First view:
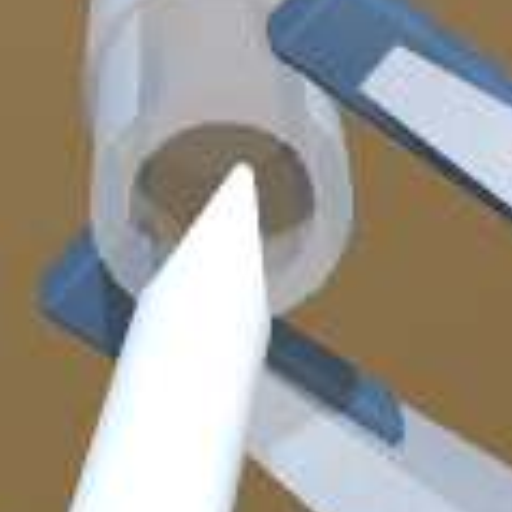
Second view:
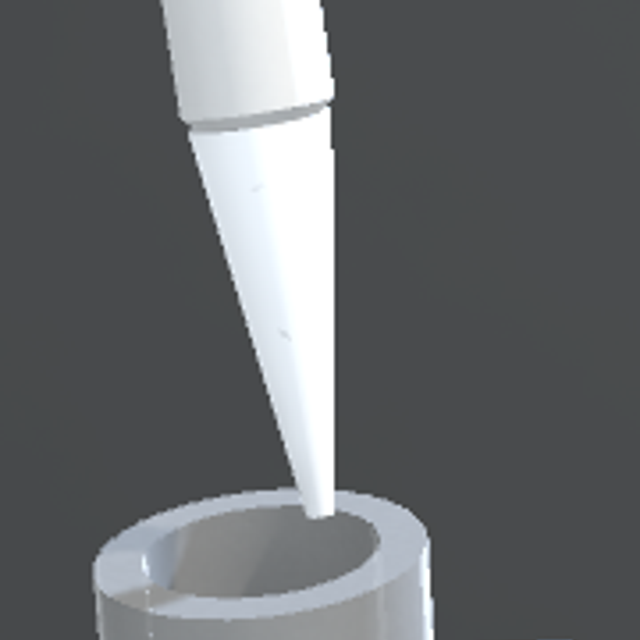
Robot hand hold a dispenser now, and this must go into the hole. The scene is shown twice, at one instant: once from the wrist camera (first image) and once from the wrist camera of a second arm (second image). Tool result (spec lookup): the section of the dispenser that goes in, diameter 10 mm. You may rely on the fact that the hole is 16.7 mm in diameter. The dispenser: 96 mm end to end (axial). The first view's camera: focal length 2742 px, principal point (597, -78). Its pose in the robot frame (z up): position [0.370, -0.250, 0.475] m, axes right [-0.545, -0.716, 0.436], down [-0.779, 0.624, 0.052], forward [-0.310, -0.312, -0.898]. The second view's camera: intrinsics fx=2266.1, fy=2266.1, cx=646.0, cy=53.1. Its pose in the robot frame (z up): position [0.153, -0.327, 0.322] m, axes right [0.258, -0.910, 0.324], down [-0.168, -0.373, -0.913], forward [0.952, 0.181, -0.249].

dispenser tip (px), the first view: (242, 176)
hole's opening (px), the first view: (222, 208)
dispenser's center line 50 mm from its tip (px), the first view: (167, 453)
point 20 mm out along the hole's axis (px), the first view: (227, 302)
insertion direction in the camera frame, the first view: [-0.15, -0.29, 0.95]
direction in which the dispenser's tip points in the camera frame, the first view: [-0.02, -0.31, 0.95]
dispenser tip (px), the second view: (320, 513)
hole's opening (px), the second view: (262, 549)
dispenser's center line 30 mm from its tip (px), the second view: (256, 98)
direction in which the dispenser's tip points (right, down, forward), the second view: [0.14, 0.99, 0.09]
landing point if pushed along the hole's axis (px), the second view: (322, 541)
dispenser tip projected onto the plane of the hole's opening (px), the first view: (242, 167)
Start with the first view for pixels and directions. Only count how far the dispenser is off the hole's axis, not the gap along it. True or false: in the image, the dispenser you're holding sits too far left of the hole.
False
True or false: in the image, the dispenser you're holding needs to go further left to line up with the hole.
True
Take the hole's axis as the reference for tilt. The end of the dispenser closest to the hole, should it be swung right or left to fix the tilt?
It should be swung left.
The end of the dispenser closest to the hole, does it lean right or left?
It leans right.
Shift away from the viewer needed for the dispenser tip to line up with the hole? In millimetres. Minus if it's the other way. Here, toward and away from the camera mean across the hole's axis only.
3.8
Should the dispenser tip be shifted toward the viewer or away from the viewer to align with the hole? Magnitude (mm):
away, 3.8 mm
